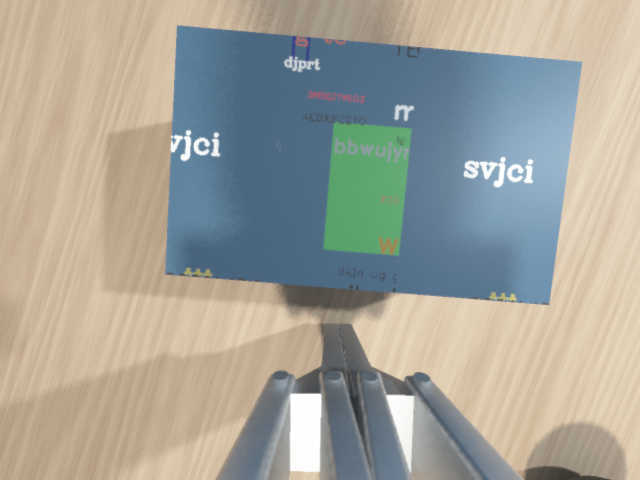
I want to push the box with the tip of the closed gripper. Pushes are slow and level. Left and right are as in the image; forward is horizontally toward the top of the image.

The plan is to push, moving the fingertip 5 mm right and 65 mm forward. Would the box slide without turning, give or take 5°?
Yes

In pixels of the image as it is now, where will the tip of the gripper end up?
(349, 208)

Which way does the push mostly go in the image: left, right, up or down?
up

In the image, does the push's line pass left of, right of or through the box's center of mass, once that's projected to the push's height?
Through it
